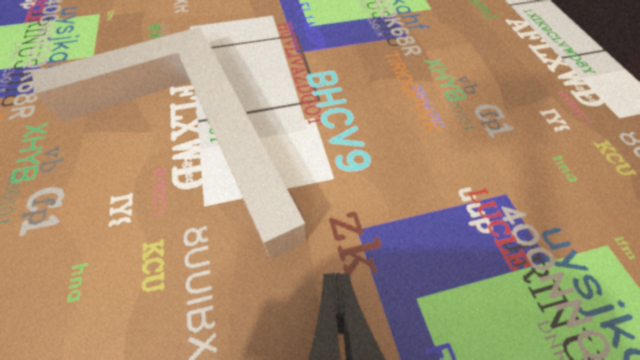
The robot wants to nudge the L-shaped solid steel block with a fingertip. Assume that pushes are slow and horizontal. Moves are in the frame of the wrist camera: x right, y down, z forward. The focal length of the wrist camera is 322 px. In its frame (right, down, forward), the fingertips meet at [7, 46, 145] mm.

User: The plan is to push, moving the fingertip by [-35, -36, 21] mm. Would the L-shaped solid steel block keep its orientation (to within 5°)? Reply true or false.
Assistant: true

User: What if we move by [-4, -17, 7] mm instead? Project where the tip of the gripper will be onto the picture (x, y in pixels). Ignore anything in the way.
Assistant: [325, 241]

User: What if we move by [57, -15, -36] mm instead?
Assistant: [511, 271]
